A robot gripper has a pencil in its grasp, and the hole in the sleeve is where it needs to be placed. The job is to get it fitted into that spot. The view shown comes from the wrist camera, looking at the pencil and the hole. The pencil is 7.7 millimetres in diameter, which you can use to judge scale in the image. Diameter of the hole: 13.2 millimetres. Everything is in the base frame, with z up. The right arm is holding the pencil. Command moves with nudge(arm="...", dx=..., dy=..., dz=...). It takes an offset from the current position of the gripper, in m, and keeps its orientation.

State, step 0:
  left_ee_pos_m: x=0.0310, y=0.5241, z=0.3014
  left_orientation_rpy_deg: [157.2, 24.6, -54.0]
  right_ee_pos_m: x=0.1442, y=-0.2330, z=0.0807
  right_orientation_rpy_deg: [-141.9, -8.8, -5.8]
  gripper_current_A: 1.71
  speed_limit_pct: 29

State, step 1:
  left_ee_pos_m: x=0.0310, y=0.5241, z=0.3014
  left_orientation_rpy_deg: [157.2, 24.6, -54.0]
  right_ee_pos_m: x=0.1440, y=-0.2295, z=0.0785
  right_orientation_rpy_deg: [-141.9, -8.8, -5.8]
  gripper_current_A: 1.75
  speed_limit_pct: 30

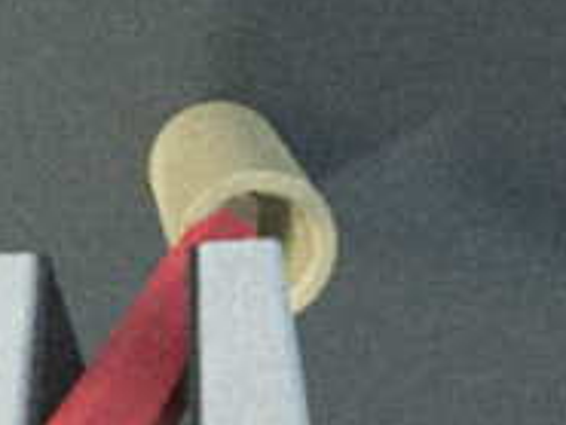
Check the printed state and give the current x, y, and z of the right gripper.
x=0.1440, y=-0.2295, z=0.0785
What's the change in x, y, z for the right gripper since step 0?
x=-0.0002, y=0.0035, z=-0.0022
